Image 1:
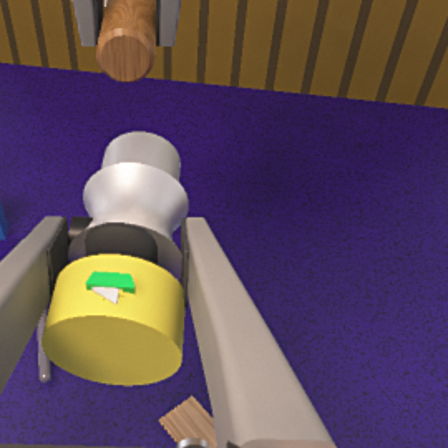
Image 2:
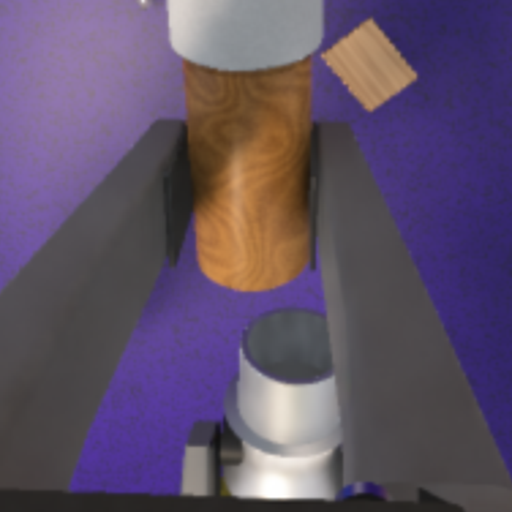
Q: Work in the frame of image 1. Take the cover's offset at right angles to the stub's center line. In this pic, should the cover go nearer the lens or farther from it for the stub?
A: Nearer
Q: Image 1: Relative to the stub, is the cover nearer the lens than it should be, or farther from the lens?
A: Farther
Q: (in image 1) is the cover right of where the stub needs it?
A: yes
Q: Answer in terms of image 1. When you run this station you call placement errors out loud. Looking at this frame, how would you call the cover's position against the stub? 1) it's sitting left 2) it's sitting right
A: 2
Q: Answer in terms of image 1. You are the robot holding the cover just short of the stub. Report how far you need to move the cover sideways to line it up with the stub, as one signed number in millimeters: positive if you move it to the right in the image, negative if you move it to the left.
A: -11 mm
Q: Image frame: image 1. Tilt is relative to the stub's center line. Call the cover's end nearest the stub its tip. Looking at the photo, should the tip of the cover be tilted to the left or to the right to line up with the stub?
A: To the left.
